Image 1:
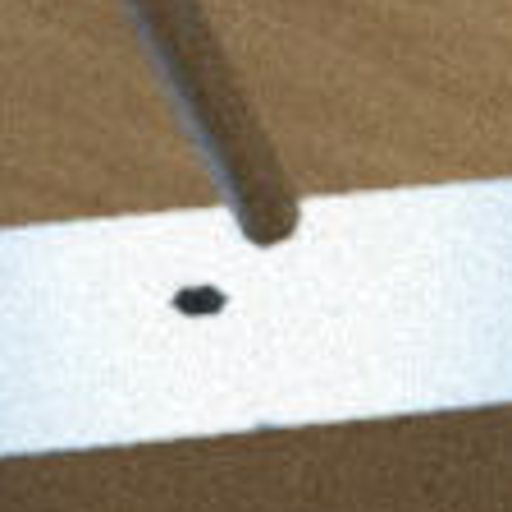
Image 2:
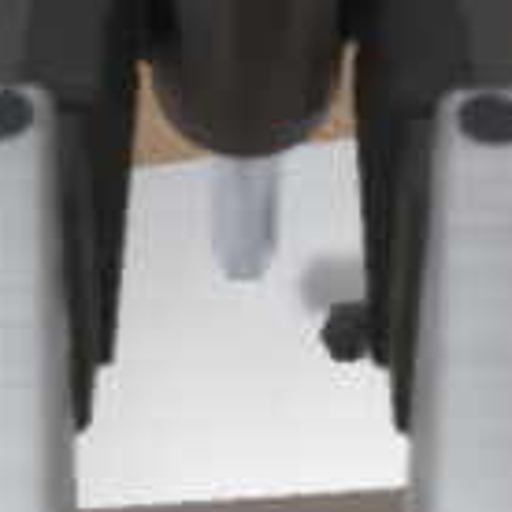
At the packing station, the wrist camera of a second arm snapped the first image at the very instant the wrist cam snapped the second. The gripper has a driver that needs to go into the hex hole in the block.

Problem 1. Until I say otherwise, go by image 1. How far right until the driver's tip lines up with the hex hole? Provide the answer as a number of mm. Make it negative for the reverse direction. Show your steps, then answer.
Tip at (276, 230), hex hole at (199, 300)
Gap along the axis ≈ 13.4 mm
Pushed straight in, it lands at (276, 327)
Its miss has a component of 76.9 px right
Scale that way ≈ 8.57 px/mm
Offset = 76.9 / 8.57 = 9.0 mm
Answer: -9.0
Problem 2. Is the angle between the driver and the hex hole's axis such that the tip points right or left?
right
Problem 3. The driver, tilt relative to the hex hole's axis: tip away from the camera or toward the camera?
away
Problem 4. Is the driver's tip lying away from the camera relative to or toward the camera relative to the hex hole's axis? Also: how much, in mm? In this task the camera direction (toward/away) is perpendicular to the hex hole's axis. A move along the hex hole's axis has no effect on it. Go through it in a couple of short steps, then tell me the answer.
Image 1: tip at (276, 230), hex hole at (199, 300)
Image 2: tip at (244, 251), hex hole at (350, 331)
Let g be the gap along the axis, d the offset away from image 1's camera, and s the offset to the right in image 1
s ≈ 9.0 mm
In image 1 it looks 7.5 mm out along the axis: 0.8 g + 0.59 d - 0.01 s = 7.5
In image 2 it looks 0.6 mm across the axis (down is positive): 0.83 d + 0.55 s = 0.6
Solving: g = 13.4 mm, d = -5.2 mm
Answer: toward, 5.2 mm
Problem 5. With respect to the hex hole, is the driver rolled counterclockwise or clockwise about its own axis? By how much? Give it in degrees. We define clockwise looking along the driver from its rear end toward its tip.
0°
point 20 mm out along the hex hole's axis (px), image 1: (194, 156)
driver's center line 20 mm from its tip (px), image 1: (207, 96)
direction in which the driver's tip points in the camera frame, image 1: [0.38, 0.64, 0.66]
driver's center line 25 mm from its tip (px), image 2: (245, 168)
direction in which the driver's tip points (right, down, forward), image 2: [-0.02, 0.48, 0.88]
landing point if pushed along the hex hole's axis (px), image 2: (284, 284)
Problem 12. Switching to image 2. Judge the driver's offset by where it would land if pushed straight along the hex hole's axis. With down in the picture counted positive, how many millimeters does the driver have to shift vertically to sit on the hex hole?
6.5 mm
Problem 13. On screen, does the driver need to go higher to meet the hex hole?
No
